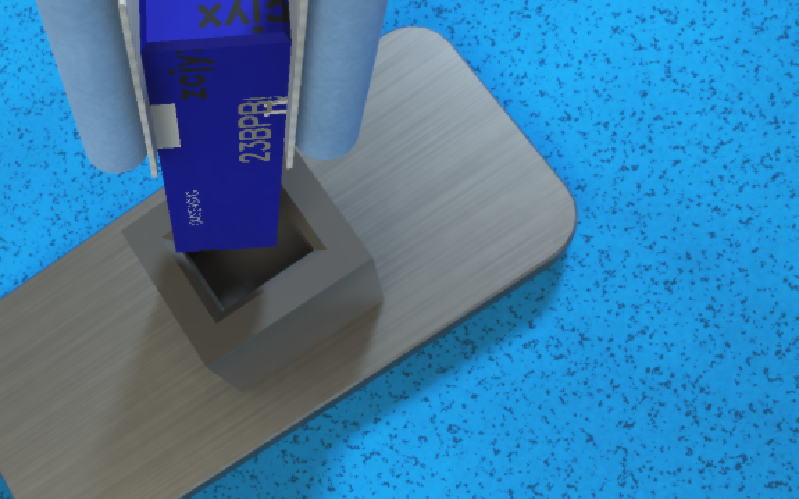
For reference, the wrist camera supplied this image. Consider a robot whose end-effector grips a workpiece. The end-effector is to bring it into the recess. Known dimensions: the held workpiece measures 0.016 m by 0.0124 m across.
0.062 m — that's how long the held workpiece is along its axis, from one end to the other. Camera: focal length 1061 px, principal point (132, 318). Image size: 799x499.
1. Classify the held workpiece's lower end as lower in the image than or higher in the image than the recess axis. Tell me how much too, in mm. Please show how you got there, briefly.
Lower end at (224, 215), recess at (242, 243)
Gap along the axis ≈ 5.8 mm
Pushed straight in, it lands at (231, 225)
Its miss has a component of 18.8 px up in the image
Scale that way ≈ 5.77 px/mm
Offset = 18.8 / 5.77 = 3.3 mm
So: Higher, 3.3 mm

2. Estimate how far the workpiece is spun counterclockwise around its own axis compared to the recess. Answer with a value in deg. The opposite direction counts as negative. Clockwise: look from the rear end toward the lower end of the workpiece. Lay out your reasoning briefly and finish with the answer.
Across its lower end, its midline runs from (180, 218) to (268, 212)
Matched to the recess, that would run from (186, 237) to (261, 193)
So it's rolled about 29° clockwise
So: -29

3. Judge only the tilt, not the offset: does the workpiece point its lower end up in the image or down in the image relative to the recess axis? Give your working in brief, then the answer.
Lower end at (224, 215)
50 mm back along its center line: (215, 53)
If it were straight, that would be at (140, 95)
The difference has a component of 36.8 px up in the image
At about 7.91 px/mm, that's 36.8 / 7.91 = 4.7 mm
Its rear end leans asin(4.7 / 50) = 5° that way, so its lower end points down in the image
So: Down
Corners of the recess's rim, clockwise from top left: (173, 239), (264, 177), (313, 247), (219, 310)
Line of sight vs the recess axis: 18 degrees
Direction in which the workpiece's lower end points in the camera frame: [0.10, 0.29, 0.95]
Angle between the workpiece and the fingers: 0 degrees
